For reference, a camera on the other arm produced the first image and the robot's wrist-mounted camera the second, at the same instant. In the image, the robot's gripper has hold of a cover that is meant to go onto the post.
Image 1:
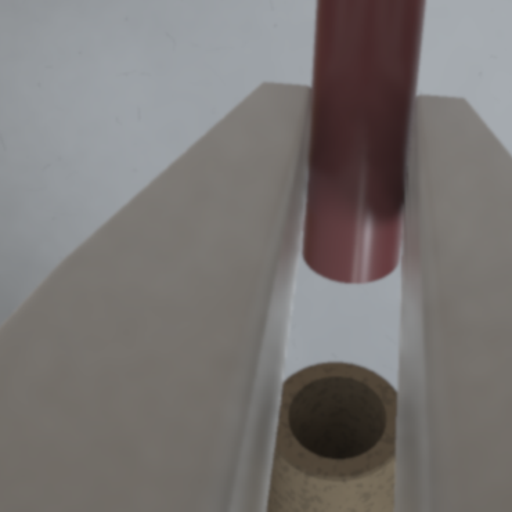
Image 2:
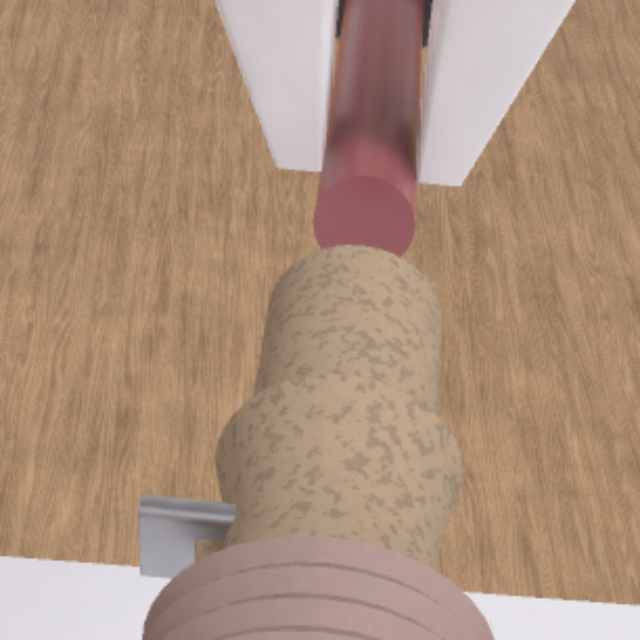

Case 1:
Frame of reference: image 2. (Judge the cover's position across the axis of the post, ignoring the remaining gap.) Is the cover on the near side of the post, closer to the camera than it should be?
Yes
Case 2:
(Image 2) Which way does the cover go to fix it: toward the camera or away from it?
Away from the camera, 1.4 mm.
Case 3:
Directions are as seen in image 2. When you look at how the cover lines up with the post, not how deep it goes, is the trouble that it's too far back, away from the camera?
No
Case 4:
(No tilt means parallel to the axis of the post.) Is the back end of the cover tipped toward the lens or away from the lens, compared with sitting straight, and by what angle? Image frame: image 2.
Away from the lens, 7°
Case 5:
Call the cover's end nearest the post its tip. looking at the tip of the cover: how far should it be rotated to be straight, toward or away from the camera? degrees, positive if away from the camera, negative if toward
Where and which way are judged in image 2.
+7°
